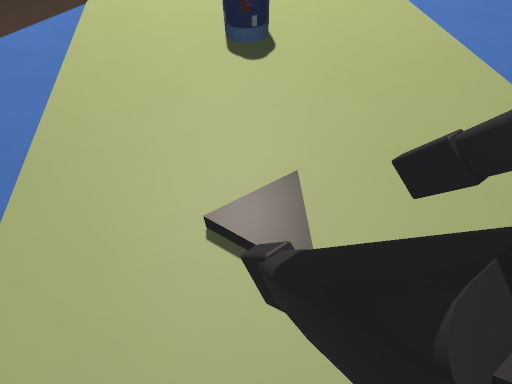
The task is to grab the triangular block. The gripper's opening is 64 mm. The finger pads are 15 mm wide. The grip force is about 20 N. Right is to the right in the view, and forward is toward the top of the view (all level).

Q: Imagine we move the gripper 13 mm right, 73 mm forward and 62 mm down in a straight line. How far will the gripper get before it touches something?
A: About 74 mm
